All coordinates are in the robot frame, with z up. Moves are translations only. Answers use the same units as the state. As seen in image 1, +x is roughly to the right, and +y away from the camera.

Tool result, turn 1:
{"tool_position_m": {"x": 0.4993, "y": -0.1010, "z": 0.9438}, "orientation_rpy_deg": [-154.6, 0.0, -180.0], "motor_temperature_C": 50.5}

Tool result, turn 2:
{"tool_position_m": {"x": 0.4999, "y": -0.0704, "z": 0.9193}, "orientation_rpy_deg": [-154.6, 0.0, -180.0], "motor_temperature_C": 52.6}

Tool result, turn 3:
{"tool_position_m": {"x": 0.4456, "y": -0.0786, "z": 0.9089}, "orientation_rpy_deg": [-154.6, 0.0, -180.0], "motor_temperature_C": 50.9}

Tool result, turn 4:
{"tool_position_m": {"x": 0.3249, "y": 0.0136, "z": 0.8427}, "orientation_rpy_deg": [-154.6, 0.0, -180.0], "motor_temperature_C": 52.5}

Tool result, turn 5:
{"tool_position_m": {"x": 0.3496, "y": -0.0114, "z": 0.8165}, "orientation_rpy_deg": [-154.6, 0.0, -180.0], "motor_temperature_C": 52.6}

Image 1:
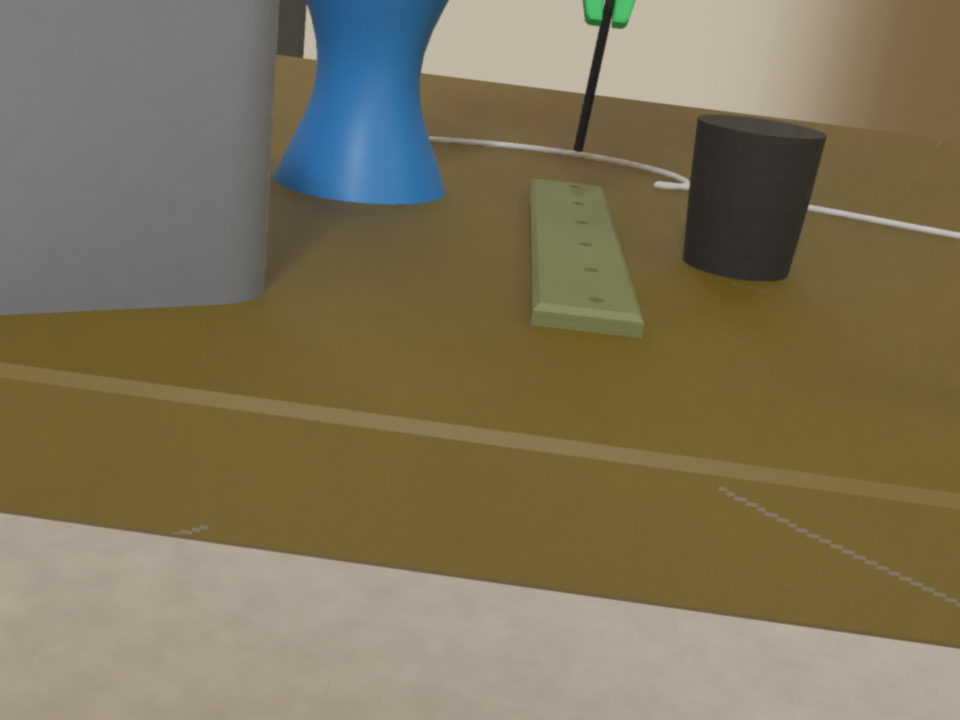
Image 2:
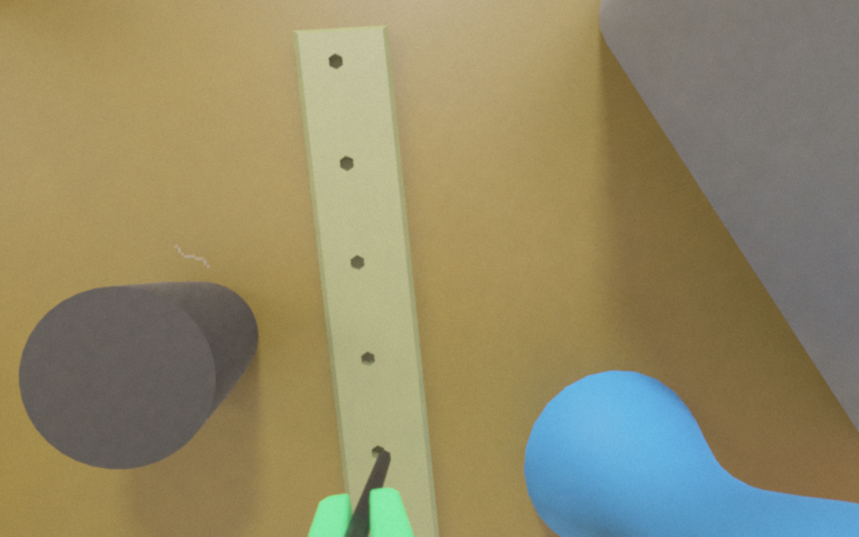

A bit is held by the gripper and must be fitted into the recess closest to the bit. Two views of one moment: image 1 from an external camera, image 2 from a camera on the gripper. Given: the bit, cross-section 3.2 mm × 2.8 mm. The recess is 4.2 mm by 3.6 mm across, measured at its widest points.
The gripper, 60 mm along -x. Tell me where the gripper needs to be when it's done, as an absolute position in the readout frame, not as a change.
{"x": 0.2896, "y": -0.0114, "z": 0.8165}
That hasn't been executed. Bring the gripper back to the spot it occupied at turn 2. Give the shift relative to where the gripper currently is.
{"x": 0.1503, "y": -0.0590, "z": 0.1028}
